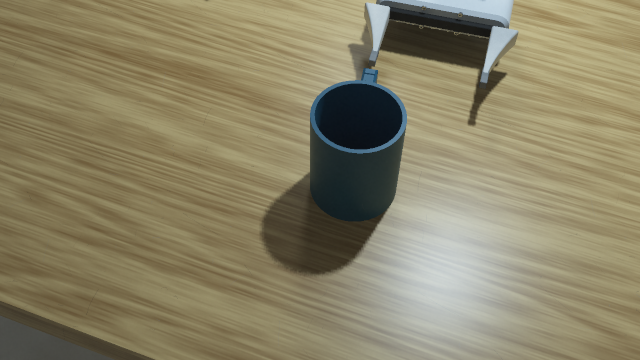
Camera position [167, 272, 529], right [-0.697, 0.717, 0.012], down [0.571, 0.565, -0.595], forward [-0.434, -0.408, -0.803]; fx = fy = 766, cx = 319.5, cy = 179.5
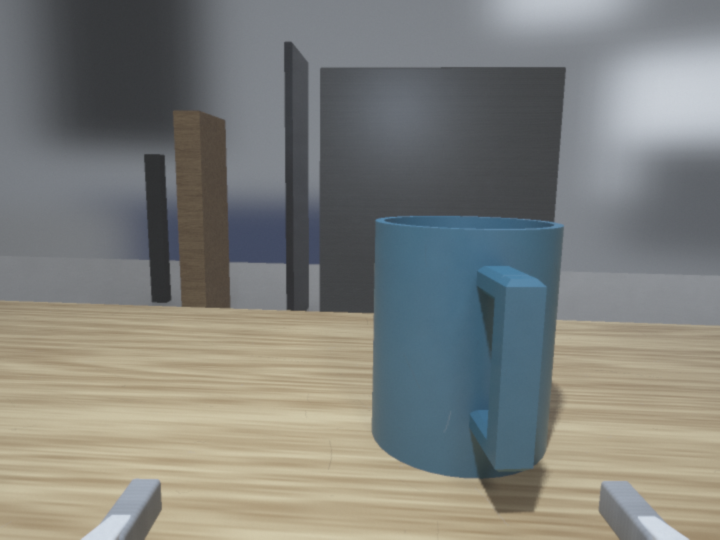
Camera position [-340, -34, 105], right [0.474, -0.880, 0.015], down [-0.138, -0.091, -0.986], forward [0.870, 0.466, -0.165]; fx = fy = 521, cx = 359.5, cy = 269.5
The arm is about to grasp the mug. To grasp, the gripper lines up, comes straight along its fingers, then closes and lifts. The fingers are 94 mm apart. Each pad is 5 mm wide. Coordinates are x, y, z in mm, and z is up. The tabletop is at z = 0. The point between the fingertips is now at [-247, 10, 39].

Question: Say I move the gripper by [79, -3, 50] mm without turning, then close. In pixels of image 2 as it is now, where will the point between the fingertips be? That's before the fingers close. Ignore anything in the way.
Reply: [499, 234]

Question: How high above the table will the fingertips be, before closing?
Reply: 89 mm

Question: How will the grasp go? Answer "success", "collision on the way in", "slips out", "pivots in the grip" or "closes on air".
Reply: closes on air
